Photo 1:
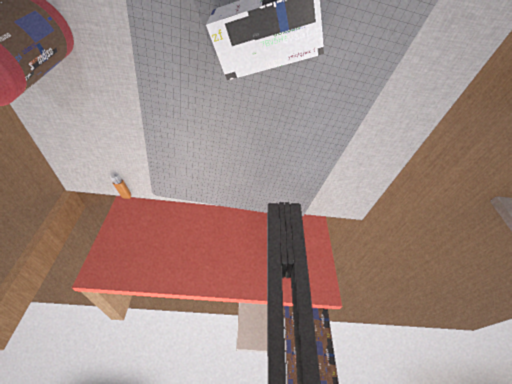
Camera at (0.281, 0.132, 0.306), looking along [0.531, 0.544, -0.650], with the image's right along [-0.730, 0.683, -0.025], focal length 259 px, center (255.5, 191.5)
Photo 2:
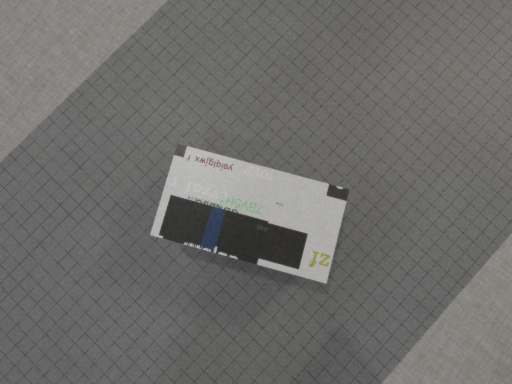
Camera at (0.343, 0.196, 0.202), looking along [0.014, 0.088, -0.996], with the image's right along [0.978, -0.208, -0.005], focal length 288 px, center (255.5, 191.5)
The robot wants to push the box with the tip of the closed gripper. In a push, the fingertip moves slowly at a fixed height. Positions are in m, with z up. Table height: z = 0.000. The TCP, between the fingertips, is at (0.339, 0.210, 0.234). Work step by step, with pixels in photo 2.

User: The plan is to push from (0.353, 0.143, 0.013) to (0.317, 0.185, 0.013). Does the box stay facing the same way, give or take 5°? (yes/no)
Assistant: Center of mass: (251, 212)
Path: (290, 296) to (223, 243)
Looking along the push, its line passes 0.027 m left of the center of mass.
Pushing on the left turns it clockwise.
Answer: no
